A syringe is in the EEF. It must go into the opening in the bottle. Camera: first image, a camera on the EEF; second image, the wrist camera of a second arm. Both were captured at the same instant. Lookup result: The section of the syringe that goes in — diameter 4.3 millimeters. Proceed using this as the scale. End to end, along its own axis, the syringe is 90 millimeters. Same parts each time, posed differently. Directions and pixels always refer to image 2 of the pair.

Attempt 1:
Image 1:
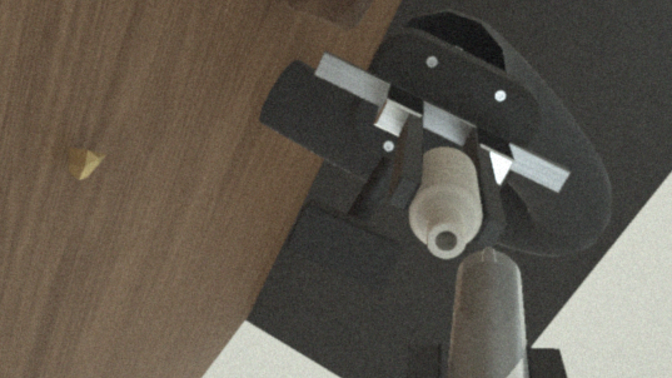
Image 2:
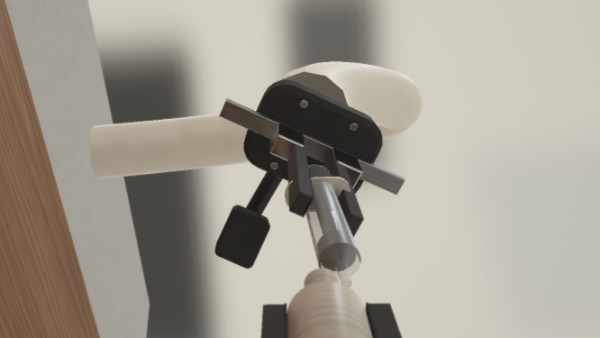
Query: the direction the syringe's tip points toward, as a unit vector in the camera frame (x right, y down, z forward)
[0.05, 0.33, -0.94]

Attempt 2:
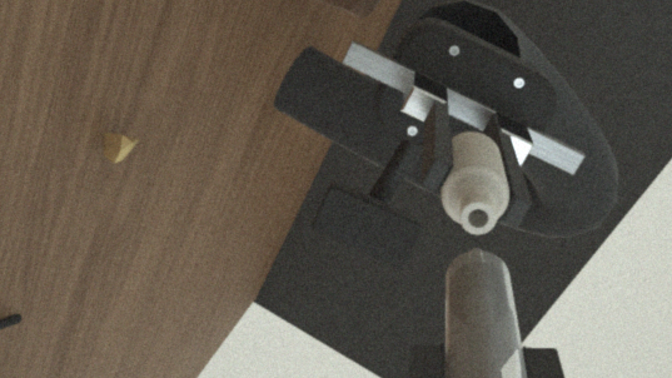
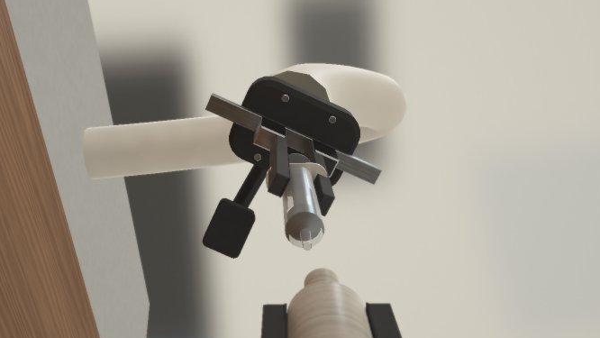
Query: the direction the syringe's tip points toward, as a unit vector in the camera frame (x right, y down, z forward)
[0.01, 0.28, -0.96]

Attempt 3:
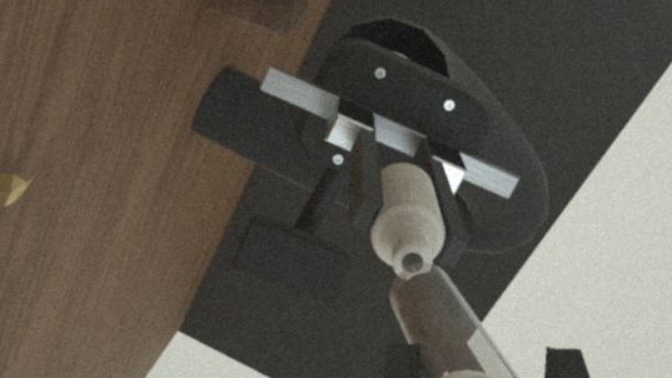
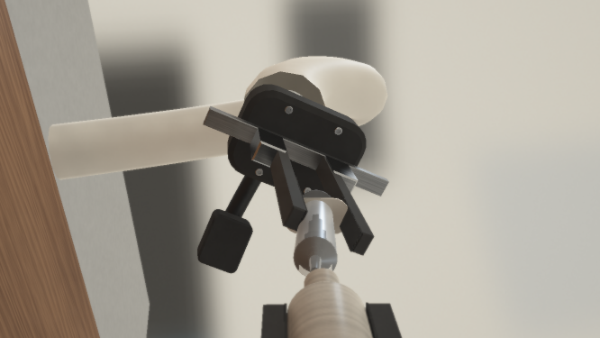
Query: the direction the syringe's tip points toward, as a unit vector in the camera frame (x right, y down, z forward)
[-0.10, 0.12, -0.99]

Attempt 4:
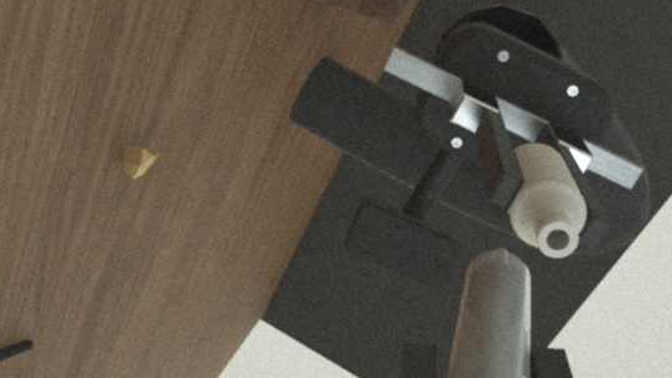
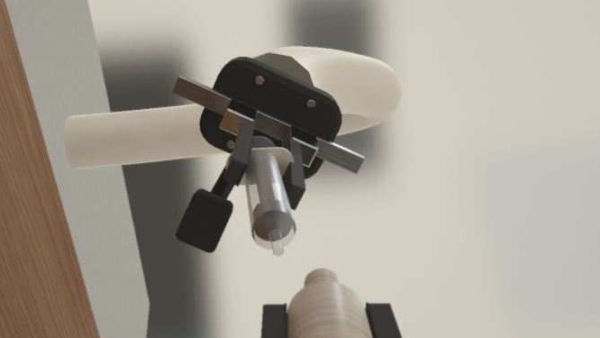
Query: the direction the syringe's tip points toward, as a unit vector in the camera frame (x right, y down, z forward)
[0.10, 0.35, -0.93]
